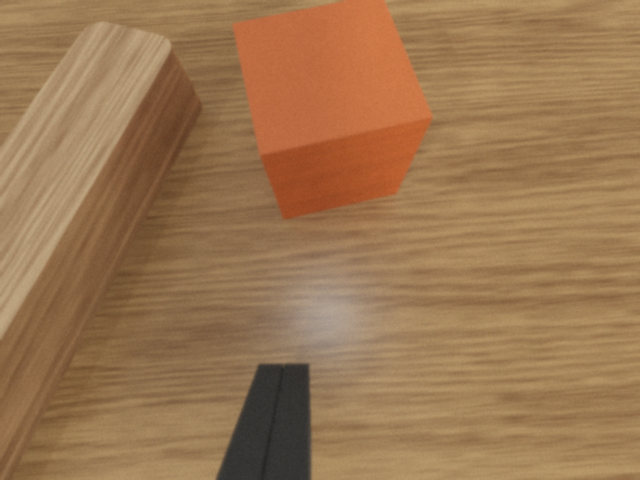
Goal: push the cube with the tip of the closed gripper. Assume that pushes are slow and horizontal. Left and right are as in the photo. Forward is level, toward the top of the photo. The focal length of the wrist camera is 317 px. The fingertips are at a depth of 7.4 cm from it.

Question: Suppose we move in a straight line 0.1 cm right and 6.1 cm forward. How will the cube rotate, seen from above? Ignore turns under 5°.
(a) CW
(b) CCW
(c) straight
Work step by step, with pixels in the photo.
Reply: The push goes from (285, 395) to (296, 163).
In the photo, it goes mostly up.
The center of mass is at (326, 121). Projected to the push's height, it's at (326, 137).
The push's line passes left of the center of mass.
Pushing up, left of the center of mass, turns it clockwise.
Answer: a
